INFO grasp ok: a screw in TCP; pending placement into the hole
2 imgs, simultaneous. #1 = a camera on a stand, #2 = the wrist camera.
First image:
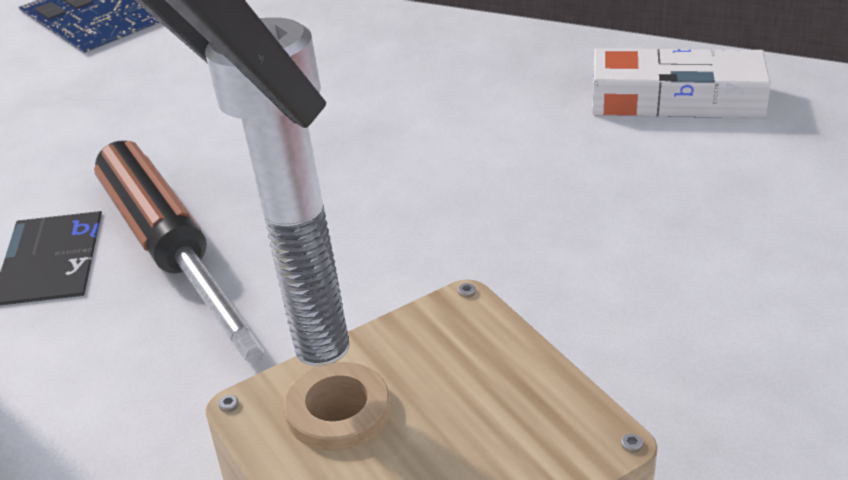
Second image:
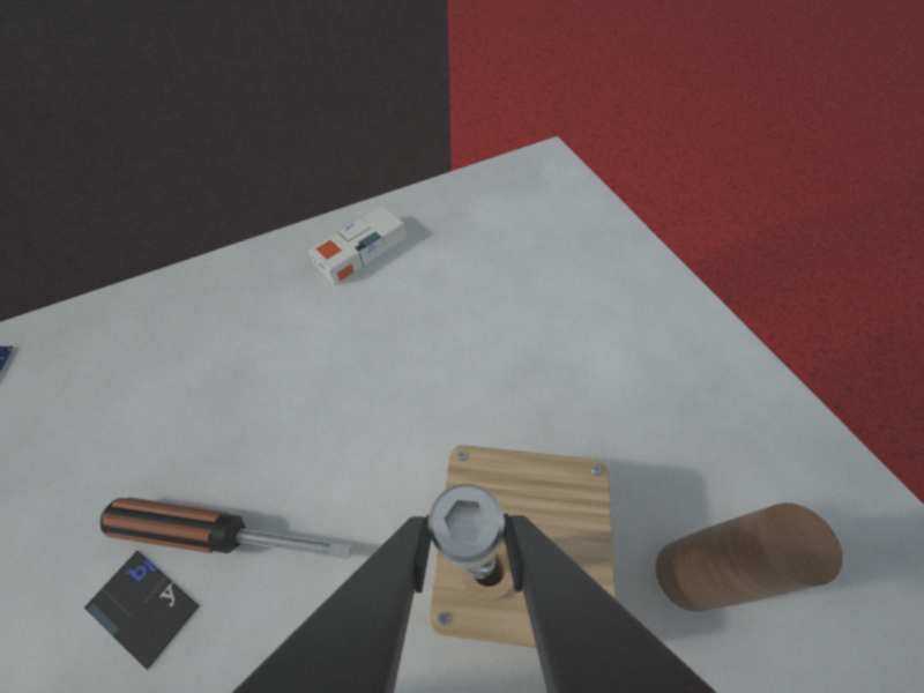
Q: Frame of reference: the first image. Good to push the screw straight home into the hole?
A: Not yet. Tilt the screw's top 2.1 degrees to the right and 3.9 degrees nearer to the camera, pivoting on its tip. Move the screw 1.2 mm to the right and 3.7 mm nearer to the camera. Then slide it straight in.
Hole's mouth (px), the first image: (336,397)
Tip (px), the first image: (322,349)
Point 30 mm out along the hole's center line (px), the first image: (319,291)
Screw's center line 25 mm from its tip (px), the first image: (302,252)
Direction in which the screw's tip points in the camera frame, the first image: [0.11, 0.82, 0.56]
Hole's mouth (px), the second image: (488,567)
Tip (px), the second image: (479,561)
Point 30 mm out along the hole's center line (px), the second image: (492,556)
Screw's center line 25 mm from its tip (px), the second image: (475,550)
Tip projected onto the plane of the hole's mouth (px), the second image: (478,565)
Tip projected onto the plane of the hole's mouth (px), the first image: (328,386)
